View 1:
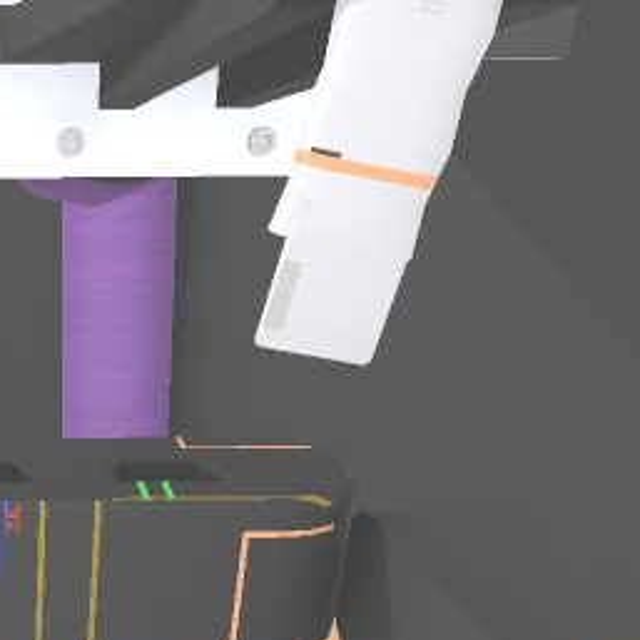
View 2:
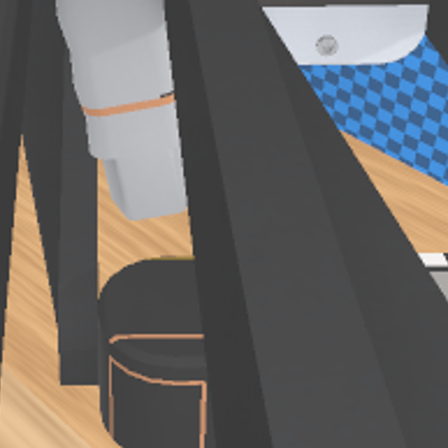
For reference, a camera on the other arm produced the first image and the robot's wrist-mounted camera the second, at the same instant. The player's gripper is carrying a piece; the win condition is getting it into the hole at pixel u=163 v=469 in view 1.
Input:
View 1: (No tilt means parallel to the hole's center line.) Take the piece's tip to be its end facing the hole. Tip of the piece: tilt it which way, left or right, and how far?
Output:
11° to the right

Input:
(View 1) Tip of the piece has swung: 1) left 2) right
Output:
1
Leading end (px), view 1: [304, 348]
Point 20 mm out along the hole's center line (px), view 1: [181, 255]
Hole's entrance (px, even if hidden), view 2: [248, 296]
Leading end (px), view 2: [155, 203]
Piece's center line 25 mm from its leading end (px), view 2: [115, 18]
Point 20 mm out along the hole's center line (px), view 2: [255, 158]
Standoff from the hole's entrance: 12.3 mm
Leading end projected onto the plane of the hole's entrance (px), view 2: [154, 285]
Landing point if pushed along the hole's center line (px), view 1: [286, 477]

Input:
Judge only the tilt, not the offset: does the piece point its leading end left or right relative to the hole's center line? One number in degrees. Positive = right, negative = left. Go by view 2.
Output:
+11

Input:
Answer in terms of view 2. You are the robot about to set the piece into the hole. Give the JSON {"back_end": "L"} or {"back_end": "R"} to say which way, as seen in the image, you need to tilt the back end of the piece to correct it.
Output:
{"back_end": "R"}
